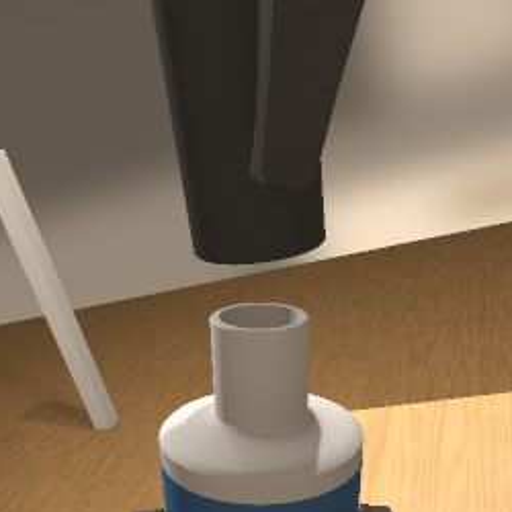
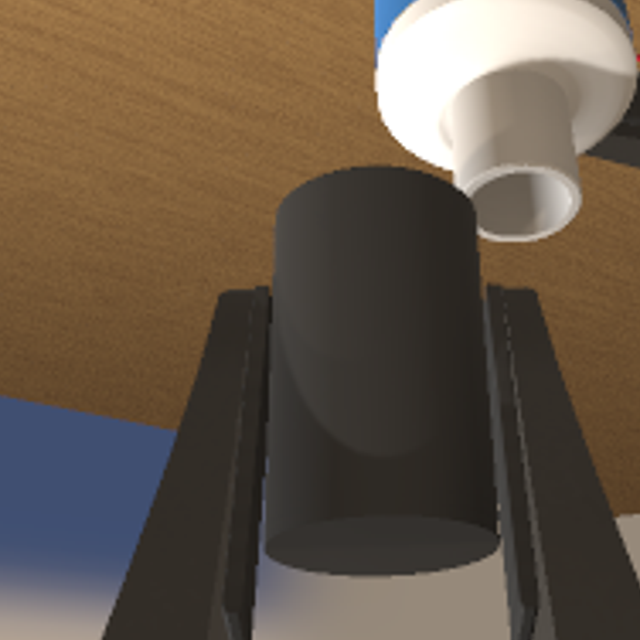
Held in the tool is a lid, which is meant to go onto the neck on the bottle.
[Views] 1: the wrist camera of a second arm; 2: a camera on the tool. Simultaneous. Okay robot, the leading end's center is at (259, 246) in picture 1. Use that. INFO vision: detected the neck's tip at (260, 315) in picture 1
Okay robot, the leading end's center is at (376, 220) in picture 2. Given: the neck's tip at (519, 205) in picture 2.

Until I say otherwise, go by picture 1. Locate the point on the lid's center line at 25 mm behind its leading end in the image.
(233, 23)
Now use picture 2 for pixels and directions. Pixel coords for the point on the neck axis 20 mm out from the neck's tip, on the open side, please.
(539, 386)
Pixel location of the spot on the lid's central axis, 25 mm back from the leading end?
(381, 491)
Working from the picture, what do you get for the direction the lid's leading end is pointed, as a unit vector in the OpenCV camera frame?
[-0.03, -0.88, 0.48]
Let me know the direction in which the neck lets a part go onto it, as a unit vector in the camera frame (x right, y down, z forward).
[-0.02, -0.81, 0.58]
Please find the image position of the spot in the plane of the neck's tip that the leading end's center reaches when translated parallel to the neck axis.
(375, 175)
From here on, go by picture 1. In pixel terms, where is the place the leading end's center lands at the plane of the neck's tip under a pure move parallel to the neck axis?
(260, 285)
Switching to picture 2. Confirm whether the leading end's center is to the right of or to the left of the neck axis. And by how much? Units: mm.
left, 13.4 mm
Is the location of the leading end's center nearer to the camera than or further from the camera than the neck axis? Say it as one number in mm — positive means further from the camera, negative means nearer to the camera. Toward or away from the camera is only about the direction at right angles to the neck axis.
-5.9
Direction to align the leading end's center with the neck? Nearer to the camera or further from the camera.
further
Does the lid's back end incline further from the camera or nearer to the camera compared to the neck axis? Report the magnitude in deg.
further, 7 degrees
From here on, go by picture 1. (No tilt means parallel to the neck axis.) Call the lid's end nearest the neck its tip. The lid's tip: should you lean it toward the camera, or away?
toward
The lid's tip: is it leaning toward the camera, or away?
away
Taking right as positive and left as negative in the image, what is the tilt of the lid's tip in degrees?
6°
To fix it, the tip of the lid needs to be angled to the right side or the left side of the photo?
It needs to be angled to the left side.
